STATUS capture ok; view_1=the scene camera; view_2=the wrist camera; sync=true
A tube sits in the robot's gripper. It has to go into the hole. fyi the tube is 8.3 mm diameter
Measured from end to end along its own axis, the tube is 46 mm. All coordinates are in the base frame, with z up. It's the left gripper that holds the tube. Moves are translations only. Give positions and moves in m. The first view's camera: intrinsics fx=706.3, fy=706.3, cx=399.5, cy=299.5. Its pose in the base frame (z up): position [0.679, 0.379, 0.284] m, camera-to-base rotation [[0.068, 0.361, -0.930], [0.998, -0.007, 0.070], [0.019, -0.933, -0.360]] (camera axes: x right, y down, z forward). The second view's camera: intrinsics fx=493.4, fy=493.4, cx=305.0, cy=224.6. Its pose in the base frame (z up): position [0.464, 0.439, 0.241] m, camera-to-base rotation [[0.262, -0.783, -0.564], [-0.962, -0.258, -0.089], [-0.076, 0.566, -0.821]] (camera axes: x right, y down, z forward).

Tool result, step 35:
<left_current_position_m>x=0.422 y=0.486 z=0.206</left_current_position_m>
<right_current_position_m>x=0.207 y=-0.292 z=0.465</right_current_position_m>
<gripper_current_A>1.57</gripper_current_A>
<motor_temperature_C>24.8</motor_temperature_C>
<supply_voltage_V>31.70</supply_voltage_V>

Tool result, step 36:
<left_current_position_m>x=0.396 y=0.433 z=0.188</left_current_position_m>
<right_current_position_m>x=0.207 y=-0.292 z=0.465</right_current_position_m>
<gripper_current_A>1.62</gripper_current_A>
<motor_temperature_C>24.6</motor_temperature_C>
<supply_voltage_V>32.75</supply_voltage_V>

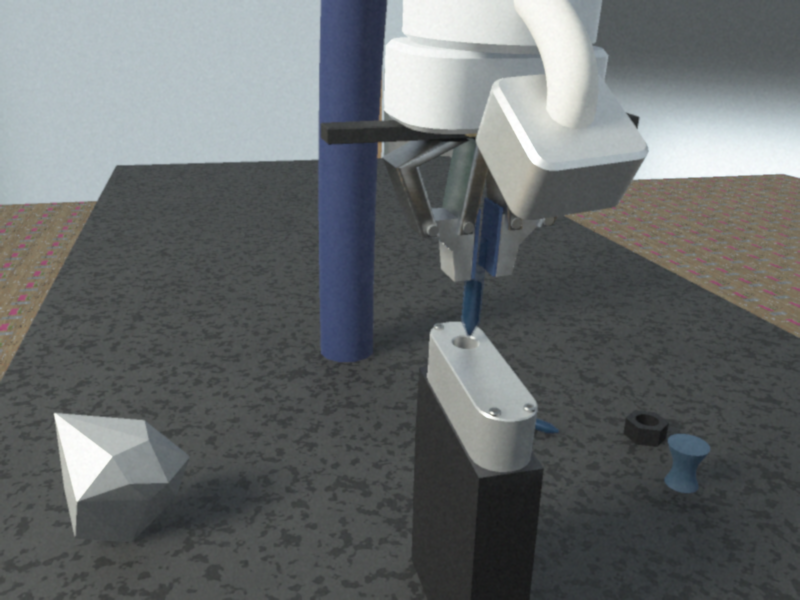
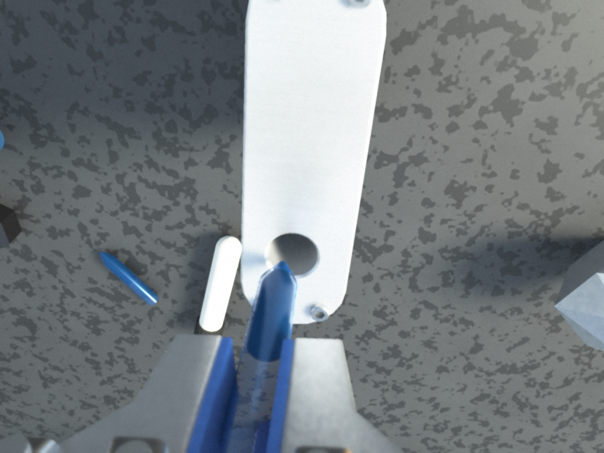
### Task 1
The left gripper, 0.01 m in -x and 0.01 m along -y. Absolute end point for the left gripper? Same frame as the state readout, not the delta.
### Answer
x=0.386 y=0.423 z=0.188
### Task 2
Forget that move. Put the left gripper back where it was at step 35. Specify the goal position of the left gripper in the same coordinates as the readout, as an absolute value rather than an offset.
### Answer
x=0.422 y=0.486 z=0.206
